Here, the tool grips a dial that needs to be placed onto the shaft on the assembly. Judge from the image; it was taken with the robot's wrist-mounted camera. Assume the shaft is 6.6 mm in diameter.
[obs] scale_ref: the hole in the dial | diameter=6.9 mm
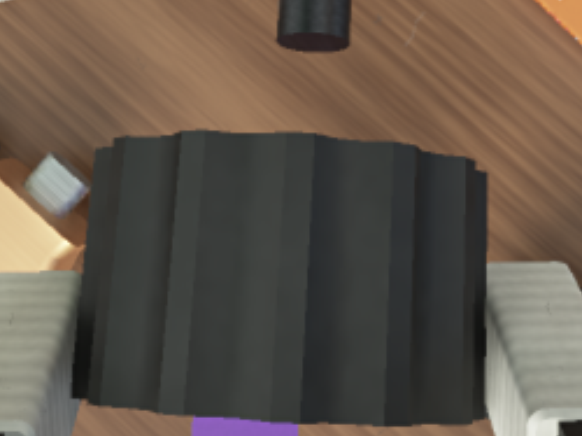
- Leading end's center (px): [291, 165]
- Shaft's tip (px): [313, 42]
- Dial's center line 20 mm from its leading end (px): [278, 397]
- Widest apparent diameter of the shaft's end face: 73 px
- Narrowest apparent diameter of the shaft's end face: 20 px
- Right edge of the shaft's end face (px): [349, 44]
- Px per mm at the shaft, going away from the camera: 3.1
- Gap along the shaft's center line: 10 mm
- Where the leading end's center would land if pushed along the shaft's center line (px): [297, 54]
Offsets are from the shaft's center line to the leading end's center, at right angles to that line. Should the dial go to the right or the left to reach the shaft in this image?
The right
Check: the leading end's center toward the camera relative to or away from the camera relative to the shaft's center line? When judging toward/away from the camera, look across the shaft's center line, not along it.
Away
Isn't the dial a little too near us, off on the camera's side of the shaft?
No
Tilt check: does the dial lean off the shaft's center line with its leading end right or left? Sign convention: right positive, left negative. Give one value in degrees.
0
